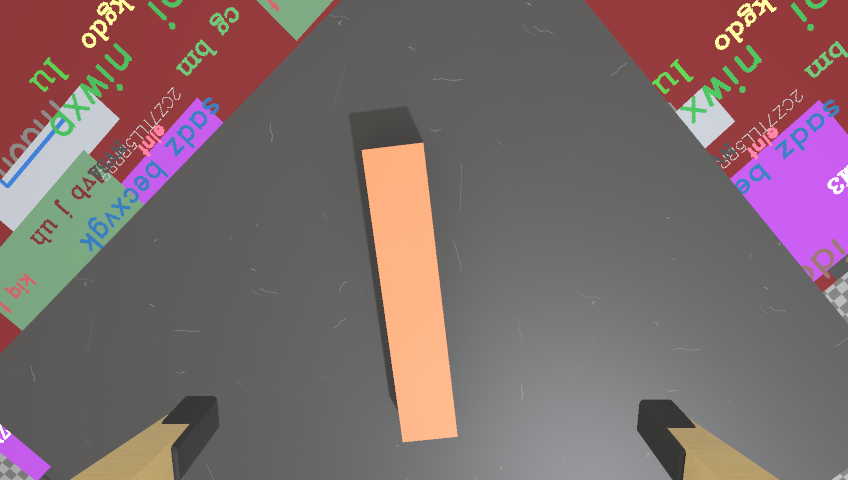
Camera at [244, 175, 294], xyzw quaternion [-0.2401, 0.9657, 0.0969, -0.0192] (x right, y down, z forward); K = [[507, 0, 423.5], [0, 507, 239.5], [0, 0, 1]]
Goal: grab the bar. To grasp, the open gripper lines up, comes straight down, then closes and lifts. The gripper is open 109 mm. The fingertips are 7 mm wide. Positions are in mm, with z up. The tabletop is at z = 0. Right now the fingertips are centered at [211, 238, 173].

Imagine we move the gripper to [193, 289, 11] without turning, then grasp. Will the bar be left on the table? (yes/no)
no

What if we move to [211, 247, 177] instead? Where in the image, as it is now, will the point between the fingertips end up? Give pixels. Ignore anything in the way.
[411, 449]

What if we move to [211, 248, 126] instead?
[413, 367]
